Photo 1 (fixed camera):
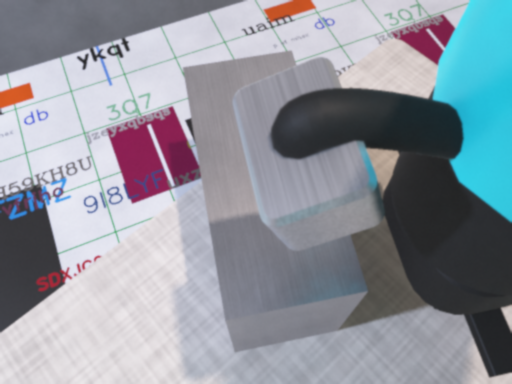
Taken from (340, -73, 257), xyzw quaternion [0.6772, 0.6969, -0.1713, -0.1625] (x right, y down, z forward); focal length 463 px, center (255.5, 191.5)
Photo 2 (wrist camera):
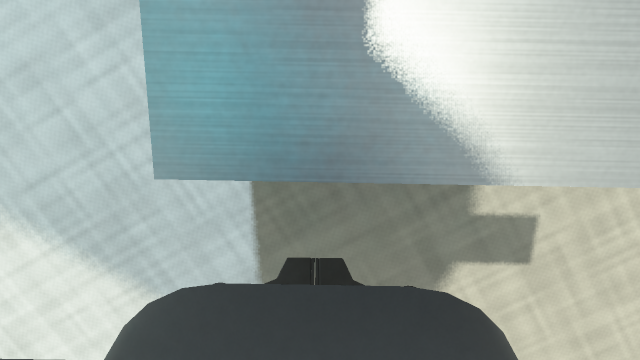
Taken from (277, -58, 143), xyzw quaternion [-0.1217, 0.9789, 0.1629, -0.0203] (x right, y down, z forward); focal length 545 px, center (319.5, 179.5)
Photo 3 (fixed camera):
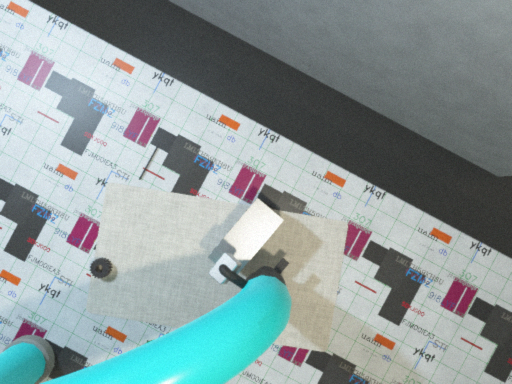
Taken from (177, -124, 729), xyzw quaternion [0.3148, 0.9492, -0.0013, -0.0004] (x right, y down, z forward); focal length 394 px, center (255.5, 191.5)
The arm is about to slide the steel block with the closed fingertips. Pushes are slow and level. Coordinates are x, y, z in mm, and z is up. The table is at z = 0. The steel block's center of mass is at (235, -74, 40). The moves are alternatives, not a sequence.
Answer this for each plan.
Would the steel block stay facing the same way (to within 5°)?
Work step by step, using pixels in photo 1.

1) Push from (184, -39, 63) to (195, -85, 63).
Center of mass: (262, 204)
Path: (330, 99) to (242, 114)
Looking along the push, its line passes 42 mm right of the center of mass.
Pushing on the right turns it counterclockwise.
Answer: No

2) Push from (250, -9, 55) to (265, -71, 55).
Center of mass: (262, 204)
Path: (398, 222) to (266, 247)
Looking along the push, its line passes 29 mm left of the center of mass.
Pushing on the left turns it clockwise.
Answer: No

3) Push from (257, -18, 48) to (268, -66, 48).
Center of mass: (262, 204)
Path: (377, 239) to (276, 259)
Looking along the push, its line passes 34 mm left of the center of mass.
Pushing on the left turns it clockwise.
Answer: No
